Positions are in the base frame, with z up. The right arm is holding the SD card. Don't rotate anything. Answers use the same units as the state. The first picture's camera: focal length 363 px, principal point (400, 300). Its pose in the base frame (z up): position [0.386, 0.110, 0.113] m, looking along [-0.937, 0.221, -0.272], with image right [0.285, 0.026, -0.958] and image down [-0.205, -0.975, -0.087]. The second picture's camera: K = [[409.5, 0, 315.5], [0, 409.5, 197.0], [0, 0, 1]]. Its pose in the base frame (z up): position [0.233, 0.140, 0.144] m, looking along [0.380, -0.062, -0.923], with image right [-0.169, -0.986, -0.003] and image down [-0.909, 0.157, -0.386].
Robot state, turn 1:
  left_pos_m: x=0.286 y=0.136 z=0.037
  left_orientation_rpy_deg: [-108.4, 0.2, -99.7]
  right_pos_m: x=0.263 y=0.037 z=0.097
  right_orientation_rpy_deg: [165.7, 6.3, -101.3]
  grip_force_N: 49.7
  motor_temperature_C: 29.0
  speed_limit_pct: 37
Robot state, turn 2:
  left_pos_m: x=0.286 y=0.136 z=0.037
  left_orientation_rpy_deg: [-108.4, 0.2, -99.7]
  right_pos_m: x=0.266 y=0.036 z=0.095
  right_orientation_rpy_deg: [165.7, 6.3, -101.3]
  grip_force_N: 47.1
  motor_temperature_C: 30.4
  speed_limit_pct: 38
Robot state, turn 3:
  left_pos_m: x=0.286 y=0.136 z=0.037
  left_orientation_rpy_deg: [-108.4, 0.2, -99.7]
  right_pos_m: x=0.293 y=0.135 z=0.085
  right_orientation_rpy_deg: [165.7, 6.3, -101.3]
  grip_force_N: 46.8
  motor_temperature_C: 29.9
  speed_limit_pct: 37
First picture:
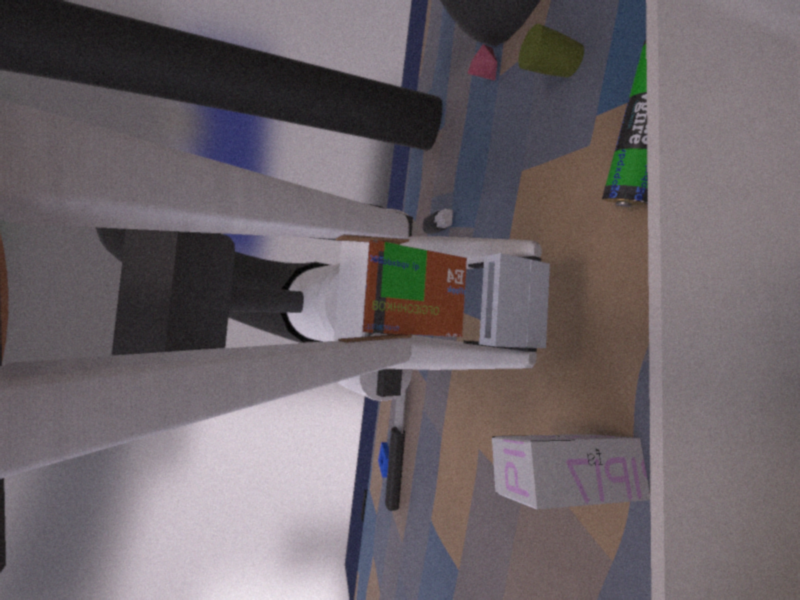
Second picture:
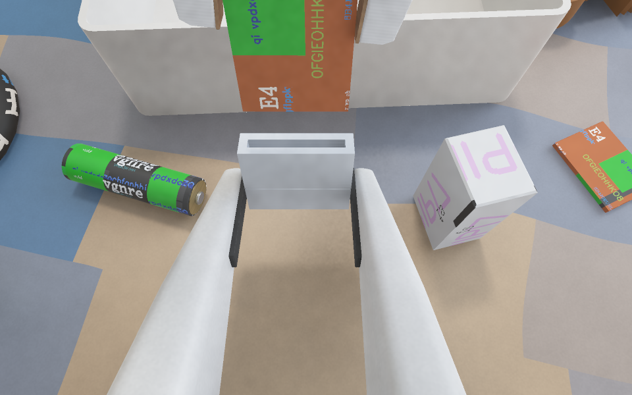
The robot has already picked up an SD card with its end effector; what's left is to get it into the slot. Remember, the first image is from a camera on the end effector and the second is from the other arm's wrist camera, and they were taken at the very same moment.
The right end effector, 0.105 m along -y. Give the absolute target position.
x=0.293 y=0.030 z=0.085
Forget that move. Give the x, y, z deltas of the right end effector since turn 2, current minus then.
x=0.027 y=0.099 z=-0.010
